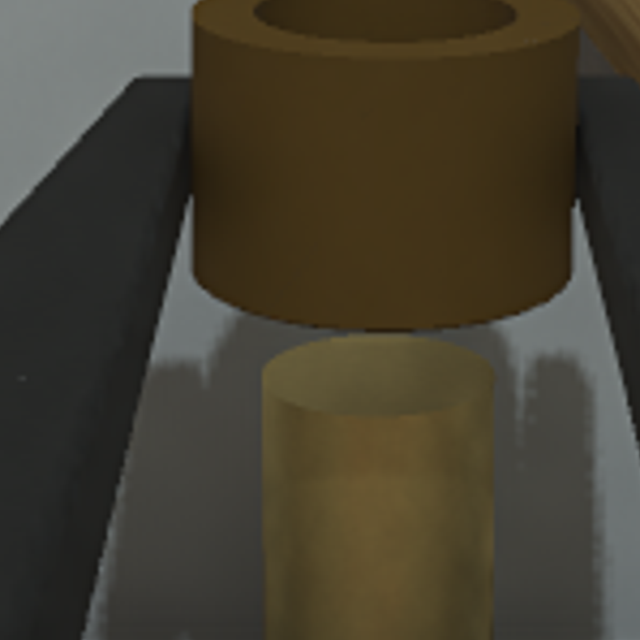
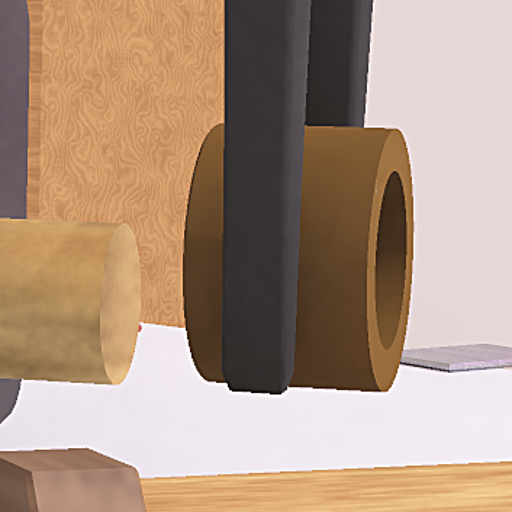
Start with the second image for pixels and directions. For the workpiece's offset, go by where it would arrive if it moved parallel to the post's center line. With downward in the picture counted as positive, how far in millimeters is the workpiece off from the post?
-5.5 mm
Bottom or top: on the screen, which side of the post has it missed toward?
top
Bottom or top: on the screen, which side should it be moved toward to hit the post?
bottom
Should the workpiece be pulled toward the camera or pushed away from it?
pushed
